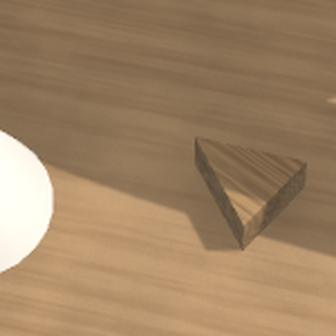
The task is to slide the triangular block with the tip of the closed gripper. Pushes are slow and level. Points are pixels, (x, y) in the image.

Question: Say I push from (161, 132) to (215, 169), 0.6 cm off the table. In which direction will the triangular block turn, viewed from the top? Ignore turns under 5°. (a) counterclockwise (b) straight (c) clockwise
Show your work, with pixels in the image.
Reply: In the image, it goes mostly right.
The center of mass is at (247, 187). Projected to the push's height, it's at (247, 192).
The push's line passes through the center of mass.
Pushing right, through the center of mass, slides it with almost no turn.
Answer: b
